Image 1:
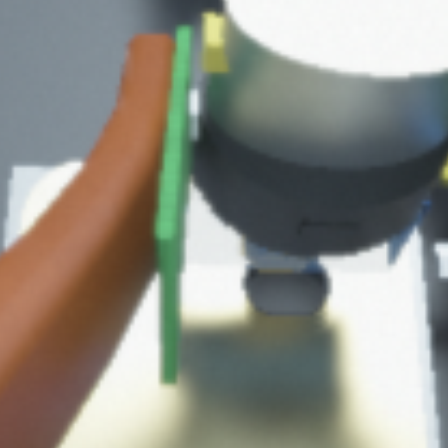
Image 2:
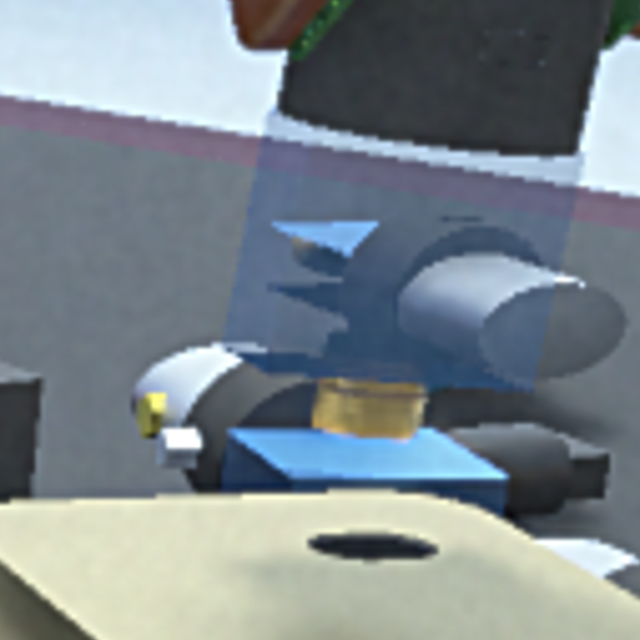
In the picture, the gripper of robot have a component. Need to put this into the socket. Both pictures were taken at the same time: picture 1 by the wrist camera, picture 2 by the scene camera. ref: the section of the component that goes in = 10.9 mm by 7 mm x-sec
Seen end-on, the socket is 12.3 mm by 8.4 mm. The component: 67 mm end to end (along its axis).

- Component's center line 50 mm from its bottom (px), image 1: [340, 81]
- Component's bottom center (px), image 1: [276, 247]
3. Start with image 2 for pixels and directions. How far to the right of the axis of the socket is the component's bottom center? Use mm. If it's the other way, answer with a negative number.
-2.4
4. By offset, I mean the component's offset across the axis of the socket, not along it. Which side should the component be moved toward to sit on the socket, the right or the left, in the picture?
right
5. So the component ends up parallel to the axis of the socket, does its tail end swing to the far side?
No
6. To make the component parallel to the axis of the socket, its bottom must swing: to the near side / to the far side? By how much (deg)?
Far side, 2°
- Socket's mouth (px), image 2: [372, 546]
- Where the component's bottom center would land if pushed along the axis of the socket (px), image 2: [348, 544]
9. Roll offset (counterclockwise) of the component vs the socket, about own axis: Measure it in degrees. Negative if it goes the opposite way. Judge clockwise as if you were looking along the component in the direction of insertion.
0
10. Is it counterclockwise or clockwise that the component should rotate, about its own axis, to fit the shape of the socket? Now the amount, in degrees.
0°
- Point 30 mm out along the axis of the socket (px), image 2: [413, 248]
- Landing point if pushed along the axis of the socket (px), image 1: [271, 277]
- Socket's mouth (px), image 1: [286, 283]
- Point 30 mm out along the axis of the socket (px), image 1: [302, 202]
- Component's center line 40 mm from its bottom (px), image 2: [450, 19]
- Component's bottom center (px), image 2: [363, 430]
